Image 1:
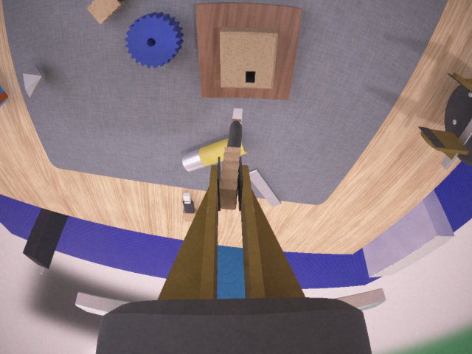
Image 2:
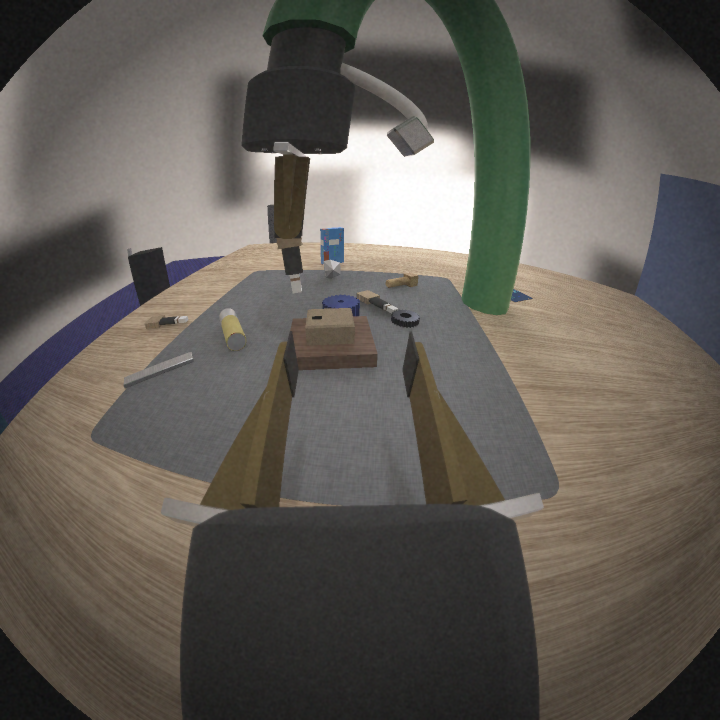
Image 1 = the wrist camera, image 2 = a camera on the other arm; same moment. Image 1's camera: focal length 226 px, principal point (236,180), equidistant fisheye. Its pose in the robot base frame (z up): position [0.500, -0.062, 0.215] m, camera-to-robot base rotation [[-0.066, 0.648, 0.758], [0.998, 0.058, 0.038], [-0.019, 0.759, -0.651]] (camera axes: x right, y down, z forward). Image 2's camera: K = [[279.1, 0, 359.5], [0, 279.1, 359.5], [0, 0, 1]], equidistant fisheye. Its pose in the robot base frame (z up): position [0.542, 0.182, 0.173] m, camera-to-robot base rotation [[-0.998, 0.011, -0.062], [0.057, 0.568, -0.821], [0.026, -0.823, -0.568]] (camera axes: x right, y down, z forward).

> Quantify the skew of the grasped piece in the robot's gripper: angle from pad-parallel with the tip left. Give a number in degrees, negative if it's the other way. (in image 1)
-6
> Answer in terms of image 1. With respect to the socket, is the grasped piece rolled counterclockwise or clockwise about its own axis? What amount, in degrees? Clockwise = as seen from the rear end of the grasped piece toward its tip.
Clockwise, 1°
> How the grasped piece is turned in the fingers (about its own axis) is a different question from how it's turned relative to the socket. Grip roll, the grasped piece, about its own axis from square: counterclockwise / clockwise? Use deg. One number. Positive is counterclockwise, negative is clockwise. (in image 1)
1
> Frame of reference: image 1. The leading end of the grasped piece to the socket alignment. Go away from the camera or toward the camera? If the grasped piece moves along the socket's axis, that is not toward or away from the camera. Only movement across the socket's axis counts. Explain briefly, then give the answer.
Image 1: tip at (238,113), socket at (250,77)
Image 2: tip at (297,291), socket at (316,317)
Let g be the gap along the axis, d the offset away from image 1's camera, and s the offset to the right in image 1
s ≈ -9.1 mm
In image 1 it looks 24.0 mm out along the axis: 0.4 g + 0.92 d + 0.06 s = 24.0
In image 2 it looks 24.9 mm out along the axis: 0.9 g - 0.43 s = 24.9
Solving: g = 23.3 mm, d = 16.5 mm
Final answer: Toward
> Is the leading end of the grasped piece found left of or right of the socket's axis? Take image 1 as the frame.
Left
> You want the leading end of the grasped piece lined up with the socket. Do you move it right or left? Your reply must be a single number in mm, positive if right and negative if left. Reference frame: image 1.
9.1
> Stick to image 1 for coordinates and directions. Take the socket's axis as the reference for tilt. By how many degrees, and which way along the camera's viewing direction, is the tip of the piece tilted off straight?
5° toward the camera
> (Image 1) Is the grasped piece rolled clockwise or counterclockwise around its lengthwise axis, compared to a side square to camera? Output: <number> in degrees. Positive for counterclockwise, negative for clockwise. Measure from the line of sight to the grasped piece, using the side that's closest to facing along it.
4
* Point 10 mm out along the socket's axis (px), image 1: (250,82)
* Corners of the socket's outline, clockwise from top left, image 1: (245,71), (255,71), (254,82), (245,82)
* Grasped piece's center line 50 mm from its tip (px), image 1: (231,171)
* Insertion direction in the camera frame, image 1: [0.02, -0.76, 0.65]
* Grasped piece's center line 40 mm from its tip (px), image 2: (290,249)
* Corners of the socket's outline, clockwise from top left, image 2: (312,316), (322,315), (321,319), (311,319)
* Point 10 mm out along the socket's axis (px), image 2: (316,307)
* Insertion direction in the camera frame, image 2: [-0.03, 0.82, 0.57]
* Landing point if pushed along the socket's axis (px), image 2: (299,314)
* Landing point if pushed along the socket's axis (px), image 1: (238,97)
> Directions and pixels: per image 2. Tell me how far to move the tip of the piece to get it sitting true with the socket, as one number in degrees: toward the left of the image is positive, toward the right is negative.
5°
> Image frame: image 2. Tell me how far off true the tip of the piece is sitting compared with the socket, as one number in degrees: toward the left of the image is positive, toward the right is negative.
-5°
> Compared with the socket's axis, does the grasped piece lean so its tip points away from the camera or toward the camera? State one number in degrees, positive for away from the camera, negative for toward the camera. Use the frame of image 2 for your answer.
-4
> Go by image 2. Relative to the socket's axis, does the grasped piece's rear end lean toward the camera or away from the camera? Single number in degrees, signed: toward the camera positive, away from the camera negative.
-4
